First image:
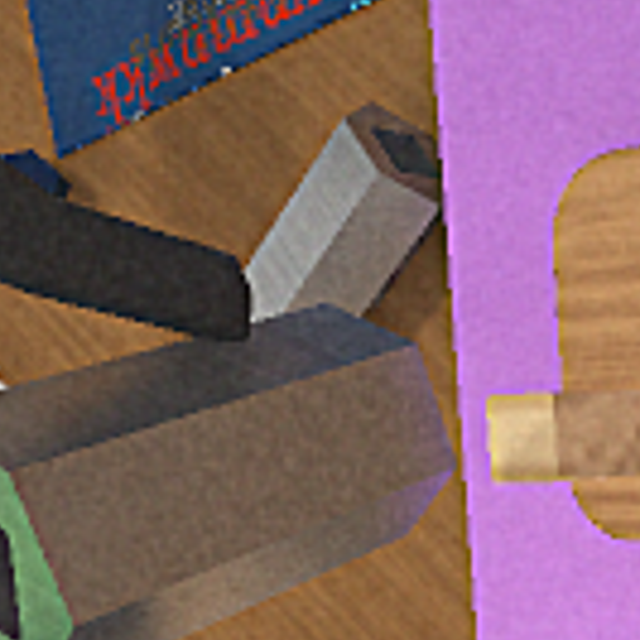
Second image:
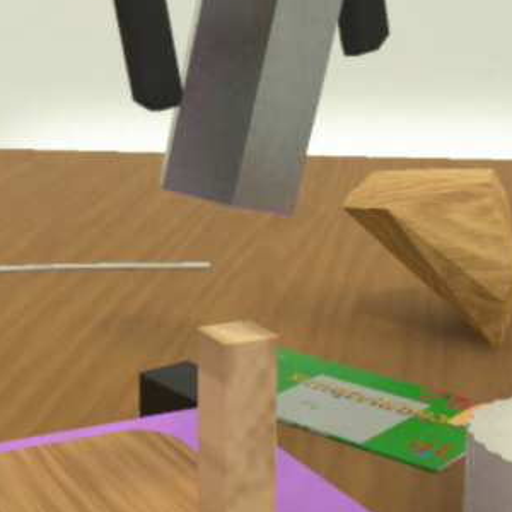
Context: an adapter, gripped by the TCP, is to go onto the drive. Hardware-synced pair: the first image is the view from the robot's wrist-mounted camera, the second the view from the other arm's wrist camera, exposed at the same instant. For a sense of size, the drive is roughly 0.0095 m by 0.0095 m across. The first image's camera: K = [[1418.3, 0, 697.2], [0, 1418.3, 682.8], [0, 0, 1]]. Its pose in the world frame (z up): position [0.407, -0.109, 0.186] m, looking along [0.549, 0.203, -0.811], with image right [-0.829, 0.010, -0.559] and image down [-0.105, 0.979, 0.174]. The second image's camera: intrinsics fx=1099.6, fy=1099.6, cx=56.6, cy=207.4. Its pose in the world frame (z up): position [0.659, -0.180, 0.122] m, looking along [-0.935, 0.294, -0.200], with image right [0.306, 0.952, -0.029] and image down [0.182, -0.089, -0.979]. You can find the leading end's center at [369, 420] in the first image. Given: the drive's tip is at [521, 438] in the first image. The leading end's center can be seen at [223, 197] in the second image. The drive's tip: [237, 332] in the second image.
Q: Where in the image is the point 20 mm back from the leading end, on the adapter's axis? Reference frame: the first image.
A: [199, 482]
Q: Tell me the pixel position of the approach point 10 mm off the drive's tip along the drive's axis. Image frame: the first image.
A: [457, 441]
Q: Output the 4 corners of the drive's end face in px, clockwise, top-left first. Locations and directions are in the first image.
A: [485, 395], [552, 391], [558, 482], [491, 483]
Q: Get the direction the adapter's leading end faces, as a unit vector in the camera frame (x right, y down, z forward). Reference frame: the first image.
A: [0.55, -0.40, 0.74]
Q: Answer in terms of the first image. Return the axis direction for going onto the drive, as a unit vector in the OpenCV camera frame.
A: [0.56, -0.17, 0.81]
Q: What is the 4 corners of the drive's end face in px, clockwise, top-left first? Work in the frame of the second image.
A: [196, 327], [248, 319], [279, 336], [224, 345]
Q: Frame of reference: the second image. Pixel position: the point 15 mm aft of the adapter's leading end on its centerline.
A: [244, 101]
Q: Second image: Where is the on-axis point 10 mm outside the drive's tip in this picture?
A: [237, 270]
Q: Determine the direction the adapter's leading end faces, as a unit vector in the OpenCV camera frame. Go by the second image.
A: [-0.19, 0.97, 0.13]
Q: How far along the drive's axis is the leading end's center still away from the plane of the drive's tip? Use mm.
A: 21.8 mm
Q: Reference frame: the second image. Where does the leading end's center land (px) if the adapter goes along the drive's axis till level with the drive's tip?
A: [223, 333]
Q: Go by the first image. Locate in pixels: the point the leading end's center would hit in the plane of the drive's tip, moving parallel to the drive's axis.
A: [520, 416]
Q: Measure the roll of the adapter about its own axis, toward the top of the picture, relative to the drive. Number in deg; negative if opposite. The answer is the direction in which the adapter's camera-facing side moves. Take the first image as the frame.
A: -23.3
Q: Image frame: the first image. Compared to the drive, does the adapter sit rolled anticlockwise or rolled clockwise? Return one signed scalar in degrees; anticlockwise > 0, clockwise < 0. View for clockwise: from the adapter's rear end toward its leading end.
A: -23.3
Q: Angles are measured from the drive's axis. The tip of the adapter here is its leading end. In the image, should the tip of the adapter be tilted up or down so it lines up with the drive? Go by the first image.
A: down
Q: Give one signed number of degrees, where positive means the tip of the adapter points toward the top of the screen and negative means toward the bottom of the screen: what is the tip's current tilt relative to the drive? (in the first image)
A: 13.4
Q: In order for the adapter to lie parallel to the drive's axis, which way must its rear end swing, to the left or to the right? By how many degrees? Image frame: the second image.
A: 12.2° left
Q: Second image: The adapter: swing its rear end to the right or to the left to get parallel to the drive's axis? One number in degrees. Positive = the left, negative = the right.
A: 12.2
